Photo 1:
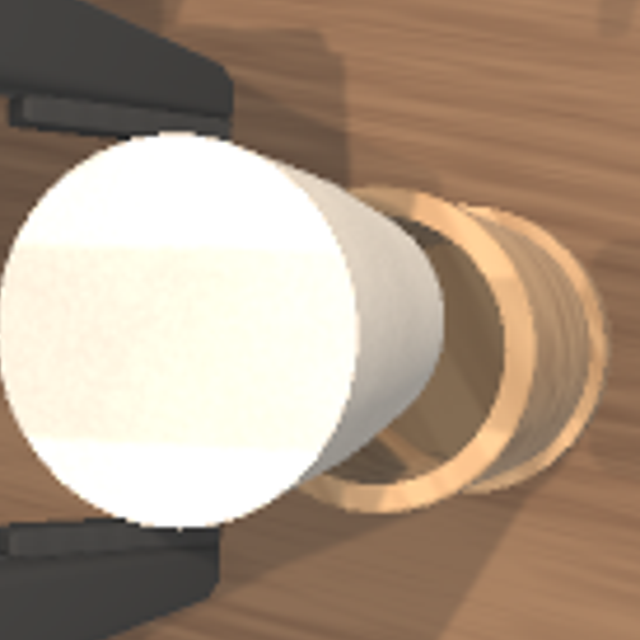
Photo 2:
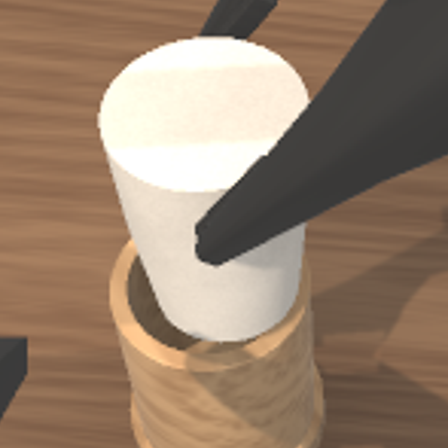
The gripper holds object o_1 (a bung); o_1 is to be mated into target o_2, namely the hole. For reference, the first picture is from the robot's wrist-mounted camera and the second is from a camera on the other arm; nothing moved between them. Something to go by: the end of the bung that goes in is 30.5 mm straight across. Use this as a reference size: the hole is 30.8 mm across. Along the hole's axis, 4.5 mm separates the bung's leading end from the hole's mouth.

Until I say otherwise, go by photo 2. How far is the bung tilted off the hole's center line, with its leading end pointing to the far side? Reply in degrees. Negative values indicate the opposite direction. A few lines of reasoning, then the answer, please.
Leading end at (227, 281)
30 mm back along its center line: (212, 173)
If it were straight, that would be at (214, 179)
The difference has a component of 5.6 px to the far side
At about 4.83 px/mm, that's 5.6 / 4.83 = 1.2 mm
Its tail end leans asin(1.2 / 30) = 2° that way, so its leading end points to the near side
Answer: -2
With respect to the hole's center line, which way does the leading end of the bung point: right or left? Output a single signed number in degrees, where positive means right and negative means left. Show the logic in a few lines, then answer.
Leading end at (227, 281)
30 mm back along its center line: (212, 173)
If it were straight, that would be at (214, 179)
The difference has a component of 1.1 px left
At about 6.18 px/mm, that's 1.1 / 6.18 = 0.2 mm
Its tail end leans asin(0.2 / 30) = 0° that way
Answer: 0
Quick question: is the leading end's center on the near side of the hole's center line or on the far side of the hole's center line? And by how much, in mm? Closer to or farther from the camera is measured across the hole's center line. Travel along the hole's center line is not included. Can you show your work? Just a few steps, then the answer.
Photo 2: leading end at (227, 281), hole at (209, 281)
Photo 1: leading end at (331, 320), hole at (372, 349)
Let g be the gap along the axis, d the offset away from photo 2's camera, and s the offset to the right in photo 2
s ≈ 3.2 mm
In photo 2 it looks -0.4 mm out along the axis: 0.56 g + 0.83 d - 0.01 s = -0.4
In photo 1 it looks -3.3 mm across the axis (down is positive): 1.0 d + 0.07 s = -3.3
Solving: g = 4.6 mm, d = -3.5 mm
Answer: near side, 3.5 mm
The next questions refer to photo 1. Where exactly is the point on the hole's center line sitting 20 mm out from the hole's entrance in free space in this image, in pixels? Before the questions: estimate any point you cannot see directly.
(317, 349)
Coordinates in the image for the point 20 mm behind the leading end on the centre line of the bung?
(271, 324)
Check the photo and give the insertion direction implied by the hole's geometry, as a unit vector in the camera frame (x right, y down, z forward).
[0.29, 0.02, 0.96]
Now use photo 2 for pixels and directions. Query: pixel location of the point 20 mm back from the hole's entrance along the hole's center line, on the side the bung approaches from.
(200, 217)
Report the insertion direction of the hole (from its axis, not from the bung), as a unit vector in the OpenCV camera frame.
[0.02, 0.60, 0.80]
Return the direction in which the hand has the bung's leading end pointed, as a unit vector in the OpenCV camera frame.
[0.04, 0.63, 0.77]
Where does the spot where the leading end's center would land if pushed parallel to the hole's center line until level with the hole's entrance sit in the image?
(229, 295)
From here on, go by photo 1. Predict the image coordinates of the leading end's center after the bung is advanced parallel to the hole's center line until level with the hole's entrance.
(343, 320)
